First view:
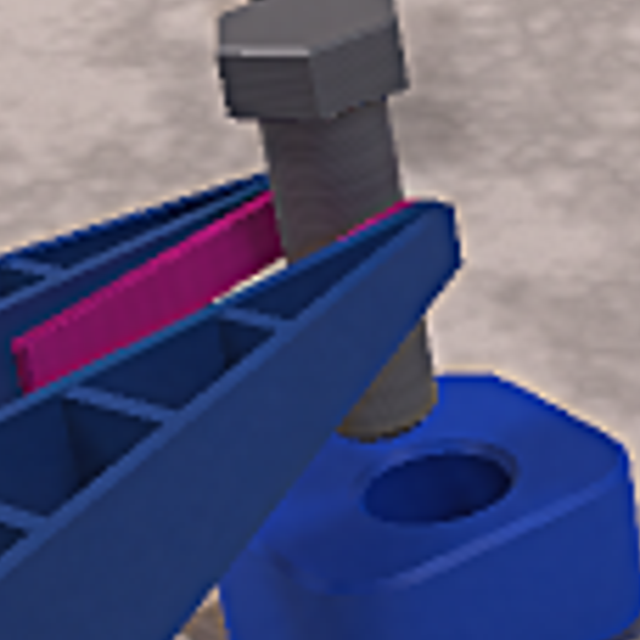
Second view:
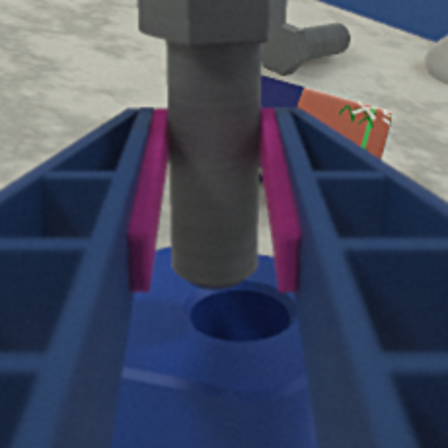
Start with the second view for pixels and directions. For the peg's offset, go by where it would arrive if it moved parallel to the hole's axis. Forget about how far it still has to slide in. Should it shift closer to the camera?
No

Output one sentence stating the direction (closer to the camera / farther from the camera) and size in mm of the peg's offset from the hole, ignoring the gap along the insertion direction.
The peg is 2.5 mm closer to the camera.

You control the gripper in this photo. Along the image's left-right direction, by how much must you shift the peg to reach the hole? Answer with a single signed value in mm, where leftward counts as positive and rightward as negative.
-3.7 mm

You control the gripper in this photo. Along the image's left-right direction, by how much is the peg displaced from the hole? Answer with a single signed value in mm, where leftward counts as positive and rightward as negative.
+3.7 mm

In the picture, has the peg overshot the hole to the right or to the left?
It has overshot to the left.
